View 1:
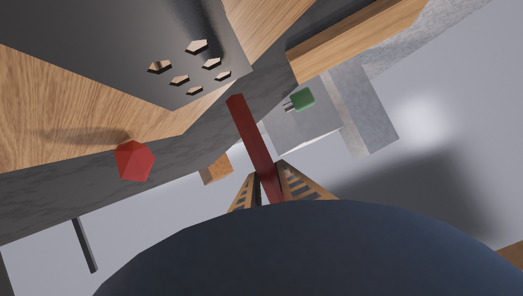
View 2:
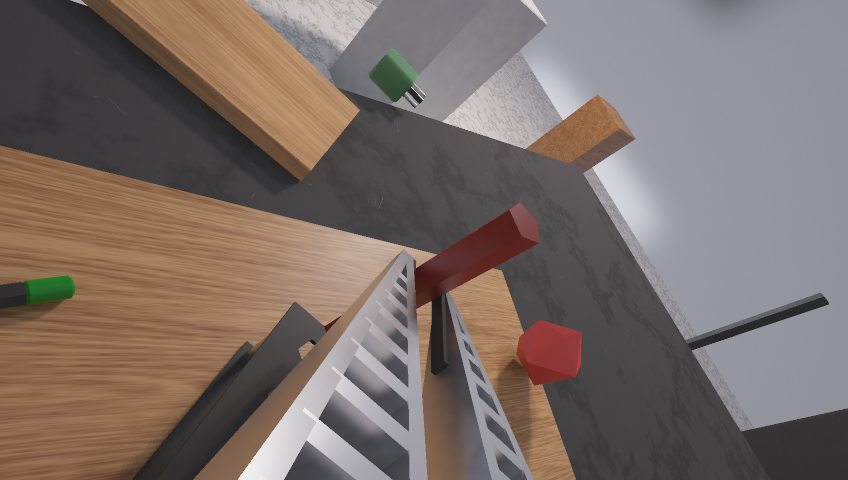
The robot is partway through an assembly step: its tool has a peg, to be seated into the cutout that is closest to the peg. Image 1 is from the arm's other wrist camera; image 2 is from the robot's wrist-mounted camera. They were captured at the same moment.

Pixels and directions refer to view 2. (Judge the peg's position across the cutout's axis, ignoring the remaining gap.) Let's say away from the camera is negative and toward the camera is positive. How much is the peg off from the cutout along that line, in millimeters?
-4.7 mm
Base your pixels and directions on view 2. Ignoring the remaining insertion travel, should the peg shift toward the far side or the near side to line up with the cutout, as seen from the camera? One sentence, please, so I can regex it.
It should shift toward the near side.
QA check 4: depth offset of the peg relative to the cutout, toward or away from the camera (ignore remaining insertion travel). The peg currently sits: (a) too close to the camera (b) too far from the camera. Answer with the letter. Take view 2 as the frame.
b
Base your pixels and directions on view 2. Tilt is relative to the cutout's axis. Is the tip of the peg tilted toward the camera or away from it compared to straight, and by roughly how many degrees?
Away from the camera, 4.7°
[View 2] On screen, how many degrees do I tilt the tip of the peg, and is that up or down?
1.7°, down
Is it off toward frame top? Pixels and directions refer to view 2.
Yes
